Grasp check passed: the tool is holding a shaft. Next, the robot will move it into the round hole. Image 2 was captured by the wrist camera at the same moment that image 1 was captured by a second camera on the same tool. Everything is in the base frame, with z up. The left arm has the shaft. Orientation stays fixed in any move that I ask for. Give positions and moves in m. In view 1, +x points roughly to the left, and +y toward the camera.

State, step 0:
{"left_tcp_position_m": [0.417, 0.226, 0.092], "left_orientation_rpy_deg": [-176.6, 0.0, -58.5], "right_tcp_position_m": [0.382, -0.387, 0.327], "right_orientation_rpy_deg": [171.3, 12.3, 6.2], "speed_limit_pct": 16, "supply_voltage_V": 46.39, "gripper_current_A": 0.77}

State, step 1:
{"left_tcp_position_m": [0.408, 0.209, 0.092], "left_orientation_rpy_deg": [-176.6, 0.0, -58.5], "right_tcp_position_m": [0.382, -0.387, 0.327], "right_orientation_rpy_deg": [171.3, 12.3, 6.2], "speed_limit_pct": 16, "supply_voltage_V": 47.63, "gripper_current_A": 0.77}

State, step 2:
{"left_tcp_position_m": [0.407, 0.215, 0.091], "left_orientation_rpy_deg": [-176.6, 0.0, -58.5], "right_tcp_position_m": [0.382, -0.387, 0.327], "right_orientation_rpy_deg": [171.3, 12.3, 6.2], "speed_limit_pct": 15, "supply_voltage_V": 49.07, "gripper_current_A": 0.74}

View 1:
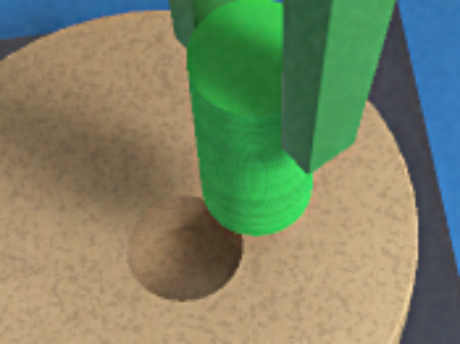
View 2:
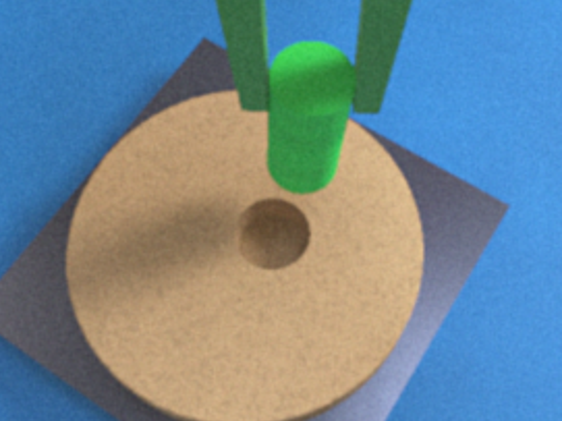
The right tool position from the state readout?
[0.382, -0.387, 0.327]
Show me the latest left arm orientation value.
[-176.6, 0.0, -58.5]
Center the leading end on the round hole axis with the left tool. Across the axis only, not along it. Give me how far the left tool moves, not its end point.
[0.016, -0.001, 0.000]
